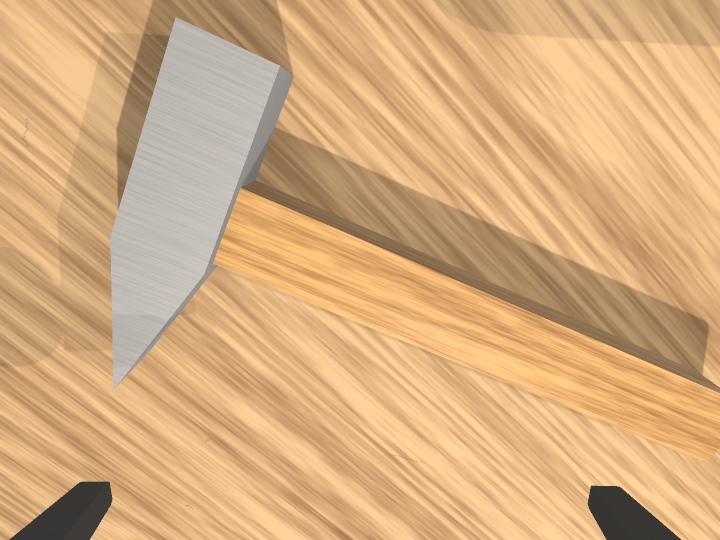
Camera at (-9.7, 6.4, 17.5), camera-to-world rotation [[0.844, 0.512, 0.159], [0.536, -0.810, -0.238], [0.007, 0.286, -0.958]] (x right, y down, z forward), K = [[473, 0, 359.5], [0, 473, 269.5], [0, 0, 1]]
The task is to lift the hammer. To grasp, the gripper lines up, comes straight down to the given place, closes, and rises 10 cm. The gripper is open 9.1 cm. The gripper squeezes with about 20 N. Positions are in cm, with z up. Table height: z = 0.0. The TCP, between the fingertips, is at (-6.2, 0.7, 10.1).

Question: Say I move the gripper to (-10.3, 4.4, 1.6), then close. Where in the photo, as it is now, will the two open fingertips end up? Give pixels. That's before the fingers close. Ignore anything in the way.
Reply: (171, 168) and (447, 172)

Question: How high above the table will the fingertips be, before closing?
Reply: 1.6 cm

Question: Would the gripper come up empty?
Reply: Yes
